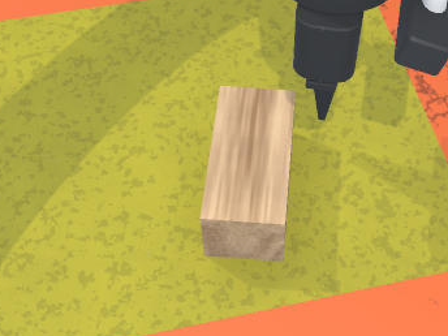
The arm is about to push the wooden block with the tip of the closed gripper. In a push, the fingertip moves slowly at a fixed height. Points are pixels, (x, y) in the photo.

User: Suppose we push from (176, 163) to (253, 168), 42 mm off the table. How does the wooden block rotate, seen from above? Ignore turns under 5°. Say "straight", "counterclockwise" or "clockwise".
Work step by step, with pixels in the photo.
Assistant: In the photo, it goes mostly right.
The center of mass is at (250, 171). Projected to the push's height, it's at (250, 155).
The push's line passes below the center of mass.
Pushing right, below the center of mass, turns it counterclockwise.
Answer: counterclockwise
